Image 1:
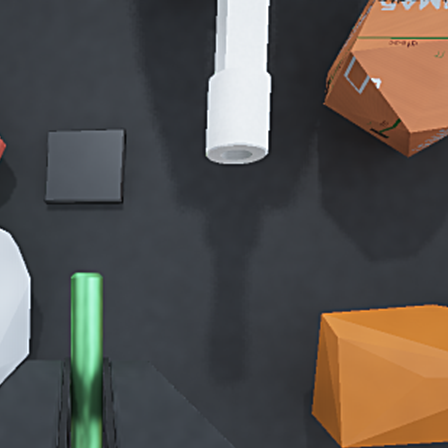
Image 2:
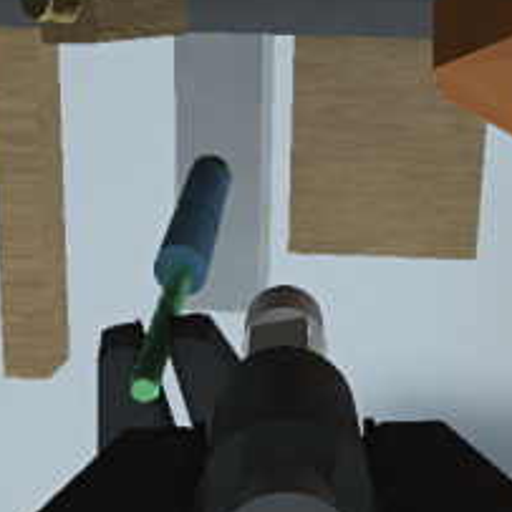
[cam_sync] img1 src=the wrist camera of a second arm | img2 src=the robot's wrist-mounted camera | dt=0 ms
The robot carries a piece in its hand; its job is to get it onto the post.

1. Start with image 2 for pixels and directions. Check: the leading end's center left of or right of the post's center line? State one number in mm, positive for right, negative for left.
20.9
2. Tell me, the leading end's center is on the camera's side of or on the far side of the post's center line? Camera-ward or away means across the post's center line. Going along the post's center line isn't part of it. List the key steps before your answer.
Image 2: leading end at (284, 322), post at (143, 390)
Image 1: leading end at (236, 155), post at (86, 273)
Let g be the gap along the axis, d the offset away from image 2's camera, and s the offset to the right in image 2
s ≈ 20.9 mm
In image 2 it looks -16.3 mm out along the axis: 0.46 g + 0.88 d - 0.1 s = -16.3
In image 1 it looks 23.5 mm out along the axis: 1.0 g = 23.5
Solving: g = 23.5 mm, d = -28.4 mm
Answer: Camera's side
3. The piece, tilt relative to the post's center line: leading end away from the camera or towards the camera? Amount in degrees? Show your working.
If it were straight, the piece would be seen about 22° from end-on
It's seen about 15° from end-on
Its rear end leans 22 - 15 = 7° towards the camera, so its leading end points away from the camera
Answer: Away, 7 deg
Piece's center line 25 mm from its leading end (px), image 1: (241, 30)
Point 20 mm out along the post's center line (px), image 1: (86, 154)
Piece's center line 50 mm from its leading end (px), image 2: (285, 439)
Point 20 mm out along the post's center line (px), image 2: (127, 442)
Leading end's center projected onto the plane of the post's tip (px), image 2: (286, 271)
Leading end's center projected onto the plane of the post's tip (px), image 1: (232, 273)
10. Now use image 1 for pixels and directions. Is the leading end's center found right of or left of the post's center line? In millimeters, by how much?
Right, 27.1 mm
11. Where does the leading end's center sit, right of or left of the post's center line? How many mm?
Right, 27.1 mm
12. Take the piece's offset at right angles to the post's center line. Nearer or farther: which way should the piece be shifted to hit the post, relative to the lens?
Nearer
